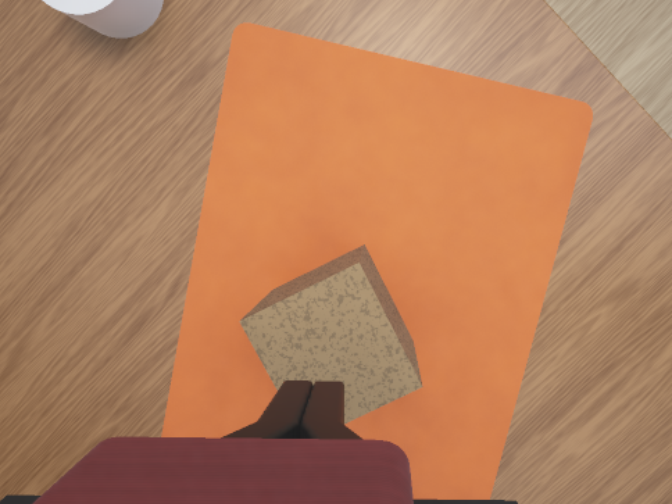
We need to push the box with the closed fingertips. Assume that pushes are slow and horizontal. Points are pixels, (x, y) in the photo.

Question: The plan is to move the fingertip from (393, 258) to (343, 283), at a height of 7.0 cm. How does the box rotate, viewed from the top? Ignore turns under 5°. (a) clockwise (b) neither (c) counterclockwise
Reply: c
